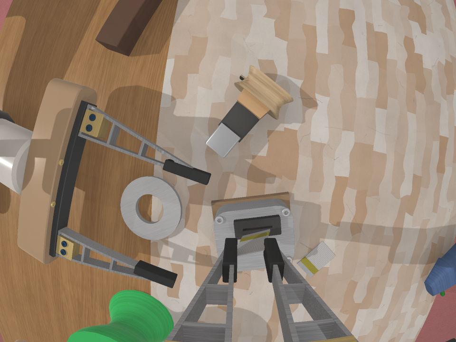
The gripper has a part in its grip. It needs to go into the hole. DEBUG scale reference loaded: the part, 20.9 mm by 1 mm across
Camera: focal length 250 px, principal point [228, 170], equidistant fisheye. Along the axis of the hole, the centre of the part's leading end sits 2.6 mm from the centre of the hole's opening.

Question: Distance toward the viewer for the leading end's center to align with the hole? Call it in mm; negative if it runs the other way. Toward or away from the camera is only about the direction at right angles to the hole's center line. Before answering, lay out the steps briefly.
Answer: Leading end at [256, 233], hole at [257, 228]
Gap along the axis ≈ 2.6 mm
Pushed straight in, it lands at [256, 231]
Its miss has a component of 2.8 px away from the viewer
Scale that way ≈ 1.26 px/mm
Offset = 2.8 / 1.26 = 2.2 mm
Final answer: +2.2
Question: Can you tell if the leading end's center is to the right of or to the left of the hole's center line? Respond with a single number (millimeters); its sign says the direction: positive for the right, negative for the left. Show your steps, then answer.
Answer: Leading end at [256, 233], hole at [257, 228]
Gap along the axis ≈ 2.6 mm
Pushed straight in, it lands at [256, 231]
Its miss has a component of 2.4 px to the left
Scale that way ≈ 1.38 px/mm
Offset = 2.4 / 1.38 = 1.7 mm
Final answer: -1.7
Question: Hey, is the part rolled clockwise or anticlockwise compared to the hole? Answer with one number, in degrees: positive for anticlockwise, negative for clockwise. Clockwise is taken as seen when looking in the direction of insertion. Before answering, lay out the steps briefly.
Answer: Across its leading end, its midline runs from [242, 236] to [270, 229]
Matched to the hole, that would run from [242, 233] to [270, 232]
So it's rolled about 14° anticlockwise
Final answer: +14
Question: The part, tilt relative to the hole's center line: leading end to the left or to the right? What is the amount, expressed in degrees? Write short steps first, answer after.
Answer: Leading end at [256, 233]
30 mm back along its center line: [248, 253]
If it were straight, that would be at [259, 252]
The difference has a component of 11.7 px to the left
At about 1.65 px/mm, that's 11.7 / 1.65 = 7.1 mm
Its tail end leans asin(7.1 / 30) = 14° that way, so its leading end points to the right
Final answer: Right, 14 degrees
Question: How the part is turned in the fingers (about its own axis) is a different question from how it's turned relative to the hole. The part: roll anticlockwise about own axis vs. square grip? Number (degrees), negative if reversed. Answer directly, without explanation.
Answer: +21
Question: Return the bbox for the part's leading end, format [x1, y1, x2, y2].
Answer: [242, 228, 270, 237]
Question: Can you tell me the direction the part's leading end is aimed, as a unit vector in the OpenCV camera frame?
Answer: [0.27, -0.19, 0.95]
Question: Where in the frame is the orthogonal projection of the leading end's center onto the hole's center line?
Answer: [258, 229]
